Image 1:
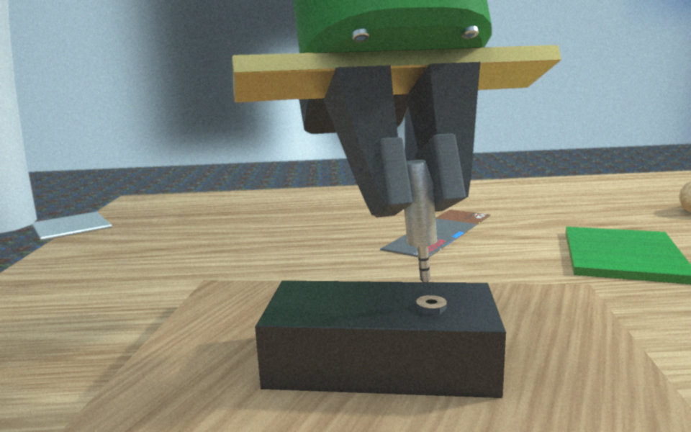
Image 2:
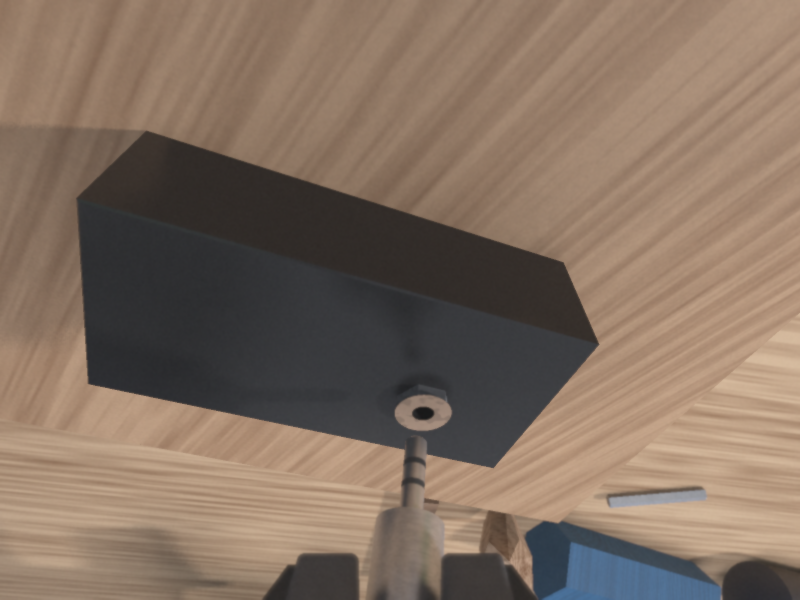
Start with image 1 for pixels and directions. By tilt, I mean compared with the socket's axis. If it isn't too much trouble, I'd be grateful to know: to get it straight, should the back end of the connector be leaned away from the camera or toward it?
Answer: Away
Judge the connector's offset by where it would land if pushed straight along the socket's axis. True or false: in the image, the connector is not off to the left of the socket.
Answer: False
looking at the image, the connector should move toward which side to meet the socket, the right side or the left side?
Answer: the right side
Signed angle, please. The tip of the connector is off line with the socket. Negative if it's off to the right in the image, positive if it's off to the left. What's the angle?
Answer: -5°
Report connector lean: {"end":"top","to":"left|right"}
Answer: {"end":"top","to":"left"}
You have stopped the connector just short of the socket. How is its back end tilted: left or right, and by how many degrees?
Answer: Left, 5°
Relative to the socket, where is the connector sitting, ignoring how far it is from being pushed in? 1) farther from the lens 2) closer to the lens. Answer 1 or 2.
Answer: 1
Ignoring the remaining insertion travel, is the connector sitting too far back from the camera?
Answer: Yes.
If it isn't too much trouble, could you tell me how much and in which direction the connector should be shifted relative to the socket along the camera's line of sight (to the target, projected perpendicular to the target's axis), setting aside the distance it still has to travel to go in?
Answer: 1.3 mm toward the camera
